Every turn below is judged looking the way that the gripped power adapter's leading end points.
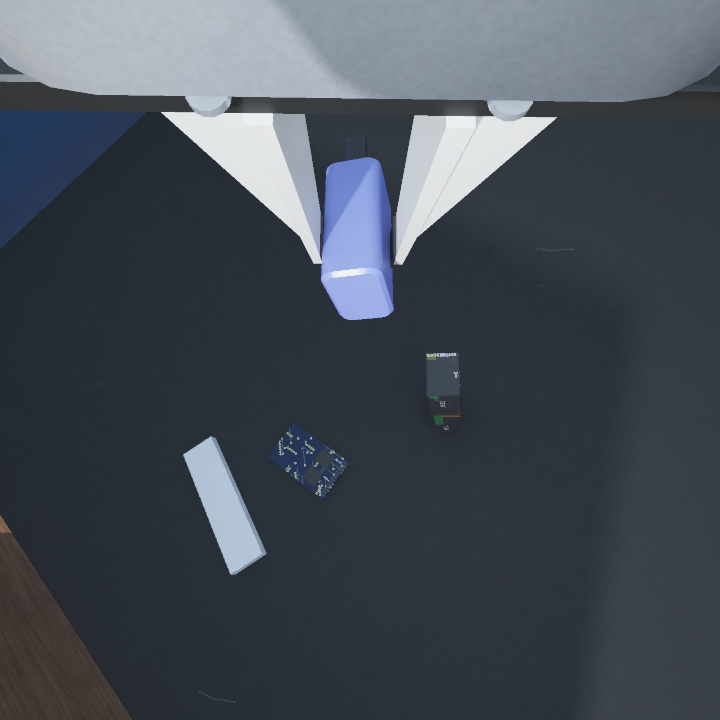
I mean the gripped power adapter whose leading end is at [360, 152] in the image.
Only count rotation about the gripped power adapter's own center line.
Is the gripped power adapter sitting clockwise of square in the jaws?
No

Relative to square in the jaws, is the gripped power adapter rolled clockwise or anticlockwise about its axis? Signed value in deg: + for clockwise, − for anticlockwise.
-13
